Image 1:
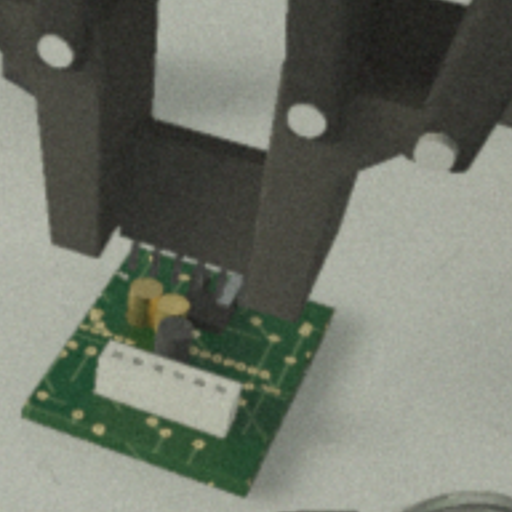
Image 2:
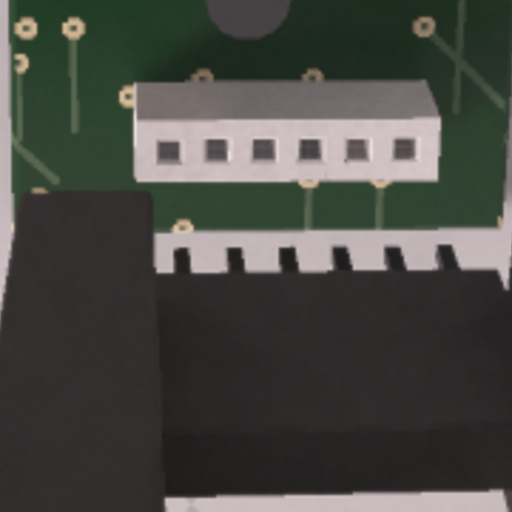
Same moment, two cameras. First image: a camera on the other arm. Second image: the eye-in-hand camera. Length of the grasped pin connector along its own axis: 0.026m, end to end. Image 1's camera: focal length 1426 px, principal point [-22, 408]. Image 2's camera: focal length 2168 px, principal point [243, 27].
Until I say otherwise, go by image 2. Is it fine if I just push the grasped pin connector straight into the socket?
Yes. It's lined up and straight, so slide it straight in.
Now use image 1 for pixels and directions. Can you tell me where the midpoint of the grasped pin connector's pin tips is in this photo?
[185, 285]
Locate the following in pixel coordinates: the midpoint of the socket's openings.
[169, 371]
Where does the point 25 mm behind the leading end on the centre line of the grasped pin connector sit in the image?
[210, 146]
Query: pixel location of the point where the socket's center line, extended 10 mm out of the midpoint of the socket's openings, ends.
[178, 323]
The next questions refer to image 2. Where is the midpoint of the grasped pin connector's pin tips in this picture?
[313, 253]
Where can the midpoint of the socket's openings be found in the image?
[288, 150]
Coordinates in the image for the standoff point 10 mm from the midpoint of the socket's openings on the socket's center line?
[300, 208]
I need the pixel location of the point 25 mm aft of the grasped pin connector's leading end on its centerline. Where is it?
[357, 456]
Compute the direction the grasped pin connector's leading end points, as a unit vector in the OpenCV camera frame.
[-0.07, -0.35, 0.93]
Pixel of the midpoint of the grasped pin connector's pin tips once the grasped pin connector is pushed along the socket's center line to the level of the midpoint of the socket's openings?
[290, 148]
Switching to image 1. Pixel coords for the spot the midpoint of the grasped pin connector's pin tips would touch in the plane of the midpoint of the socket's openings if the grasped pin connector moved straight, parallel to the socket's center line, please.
[171, 371]
